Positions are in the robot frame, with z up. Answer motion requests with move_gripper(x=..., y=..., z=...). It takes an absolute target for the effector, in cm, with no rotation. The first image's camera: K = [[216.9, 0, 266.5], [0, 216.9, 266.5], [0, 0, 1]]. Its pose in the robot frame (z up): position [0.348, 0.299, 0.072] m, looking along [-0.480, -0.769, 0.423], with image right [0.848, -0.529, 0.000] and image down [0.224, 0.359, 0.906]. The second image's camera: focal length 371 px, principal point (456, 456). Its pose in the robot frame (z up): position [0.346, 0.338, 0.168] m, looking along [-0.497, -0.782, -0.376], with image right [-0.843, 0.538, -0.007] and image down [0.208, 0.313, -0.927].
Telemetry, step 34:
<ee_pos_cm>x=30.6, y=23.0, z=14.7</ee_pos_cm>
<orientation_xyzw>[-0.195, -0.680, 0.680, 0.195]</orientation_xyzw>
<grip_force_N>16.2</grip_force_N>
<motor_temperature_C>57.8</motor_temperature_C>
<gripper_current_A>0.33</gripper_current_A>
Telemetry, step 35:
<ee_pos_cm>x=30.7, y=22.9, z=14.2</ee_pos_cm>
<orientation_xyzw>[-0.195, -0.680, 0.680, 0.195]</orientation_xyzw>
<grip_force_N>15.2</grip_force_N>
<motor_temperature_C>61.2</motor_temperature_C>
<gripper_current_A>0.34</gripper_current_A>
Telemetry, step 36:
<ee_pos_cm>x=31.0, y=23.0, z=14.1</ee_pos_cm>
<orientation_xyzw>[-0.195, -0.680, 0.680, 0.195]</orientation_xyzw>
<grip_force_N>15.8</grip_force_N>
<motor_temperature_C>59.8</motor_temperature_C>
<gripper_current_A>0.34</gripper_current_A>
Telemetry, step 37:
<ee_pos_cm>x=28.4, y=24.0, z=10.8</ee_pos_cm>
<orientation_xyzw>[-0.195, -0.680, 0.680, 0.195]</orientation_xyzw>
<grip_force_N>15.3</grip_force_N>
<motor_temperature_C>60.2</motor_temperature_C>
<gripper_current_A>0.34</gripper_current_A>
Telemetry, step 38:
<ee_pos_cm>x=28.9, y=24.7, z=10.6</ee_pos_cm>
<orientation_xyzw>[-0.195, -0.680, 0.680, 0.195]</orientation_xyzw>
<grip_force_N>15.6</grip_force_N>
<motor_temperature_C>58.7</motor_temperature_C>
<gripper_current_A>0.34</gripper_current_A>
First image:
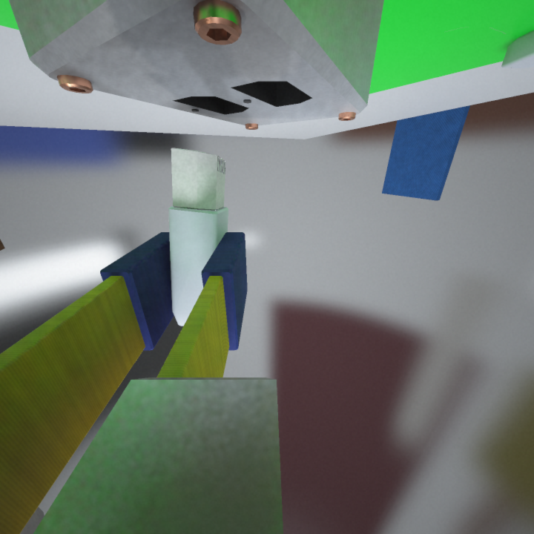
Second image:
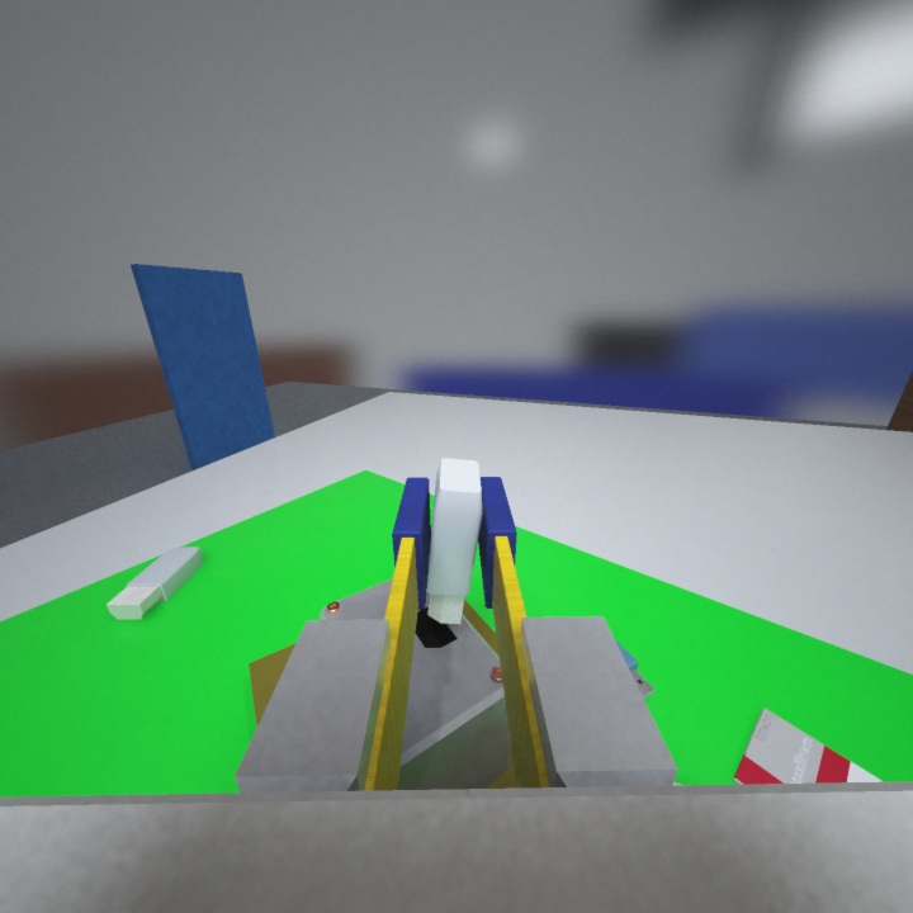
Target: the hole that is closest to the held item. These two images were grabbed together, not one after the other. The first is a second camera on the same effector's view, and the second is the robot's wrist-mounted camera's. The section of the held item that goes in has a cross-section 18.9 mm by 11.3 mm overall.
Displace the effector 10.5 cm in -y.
move_gripper(x=28.9, y=14.2, z=10.6)
